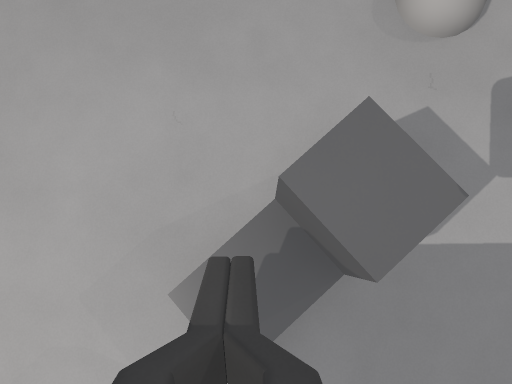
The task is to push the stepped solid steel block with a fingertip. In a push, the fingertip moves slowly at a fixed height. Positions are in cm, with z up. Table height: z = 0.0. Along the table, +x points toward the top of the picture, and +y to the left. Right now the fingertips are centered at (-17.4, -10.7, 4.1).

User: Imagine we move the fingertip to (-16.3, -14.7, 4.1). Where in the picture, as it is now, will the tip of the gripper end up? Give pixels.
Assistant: (363, 247)

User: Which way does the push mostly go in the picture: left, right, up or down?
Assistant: right

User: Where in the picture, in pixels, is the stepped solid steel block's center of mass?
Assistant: (327, 220)

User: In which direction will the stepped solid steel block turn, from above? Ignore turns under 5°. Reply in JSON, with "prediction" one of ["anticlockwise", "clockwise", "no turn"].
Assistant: {"prediction": "anticlockwise"}

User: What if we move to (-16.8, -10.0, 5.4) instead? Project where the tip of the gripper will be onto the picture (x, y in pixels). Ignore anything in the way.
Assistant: (204, 266)

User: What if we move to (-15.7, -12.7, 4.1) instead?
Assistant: (298, 228)

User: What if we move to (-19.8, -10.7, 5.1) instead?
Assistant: (228, 379)

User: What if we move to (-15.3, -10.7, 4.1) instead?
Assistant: (233, 214)

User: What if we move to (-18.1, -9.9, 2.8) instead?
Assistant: (212, 303)
